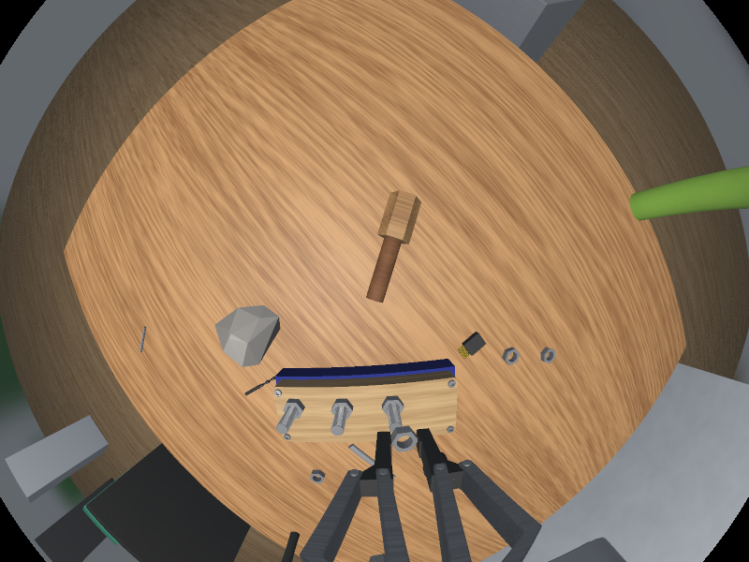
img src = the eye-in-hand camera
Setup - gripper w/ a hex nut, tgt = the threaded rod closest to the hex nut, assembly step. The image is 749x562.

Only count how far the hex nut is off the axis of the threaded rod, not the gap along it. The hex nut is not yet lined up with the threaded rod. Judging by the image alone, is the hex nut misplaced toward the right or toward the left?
Toward the right
